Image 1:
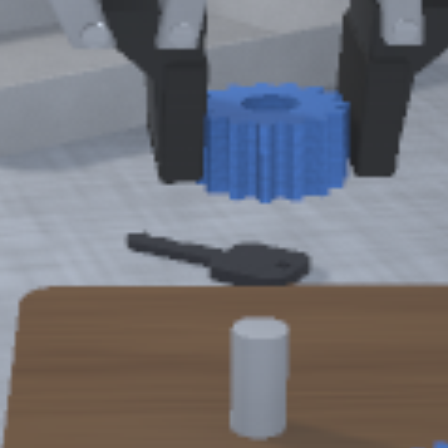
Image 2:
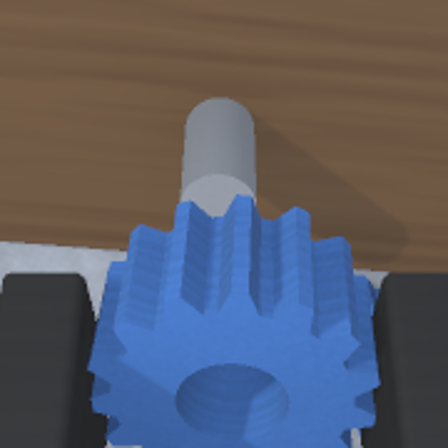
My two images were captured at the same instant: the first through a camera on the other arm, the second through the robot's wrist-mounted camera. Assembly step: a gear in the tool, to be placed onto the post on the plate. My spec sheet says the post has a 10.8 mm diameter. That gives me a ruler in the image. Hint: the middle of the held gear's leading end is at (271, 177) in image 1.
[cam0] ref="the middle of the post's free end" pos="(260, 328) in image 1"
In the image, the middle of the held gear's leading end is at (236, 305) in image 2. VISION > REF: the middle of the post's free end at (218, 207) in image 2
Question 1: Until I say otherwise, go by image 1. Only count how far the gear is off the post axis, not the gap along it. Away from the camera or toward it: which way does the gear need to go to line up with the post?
toward
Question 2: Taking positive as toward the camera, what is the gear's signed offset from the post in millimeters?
-7 mm
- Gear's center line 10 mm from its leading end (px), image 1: (270, 127)
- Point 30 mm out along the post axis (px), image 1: (264, 179)
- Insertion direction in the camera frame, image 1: [-0.03, 0.95, 0.33]
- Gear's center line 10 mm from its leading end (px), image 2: (233, 369)
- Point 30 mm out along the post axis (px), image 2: (214, 359)
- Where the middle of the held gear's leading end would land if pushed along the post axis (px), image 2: (236, 165)
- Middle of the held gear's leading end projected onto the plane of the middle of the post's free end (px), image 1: (266, 314)
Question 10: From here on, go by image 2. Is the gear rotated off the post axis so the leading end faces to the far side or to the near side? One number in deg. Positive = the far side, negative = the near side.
0
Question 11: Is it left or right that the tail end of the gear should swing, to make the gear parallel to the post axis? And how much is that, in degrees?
Right, 2 degrees
